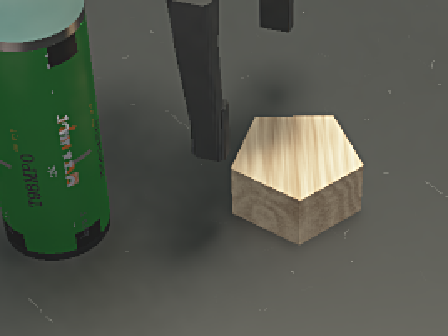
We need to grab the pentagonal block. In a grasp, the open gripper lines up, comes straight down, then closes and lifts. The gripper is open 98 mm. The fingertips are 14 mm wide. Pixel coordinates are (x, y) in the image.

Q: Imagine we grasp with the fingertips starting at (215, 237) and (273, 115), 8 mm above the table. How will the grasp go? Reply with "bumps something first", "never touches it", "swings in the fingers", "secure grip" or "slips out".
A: secure grip
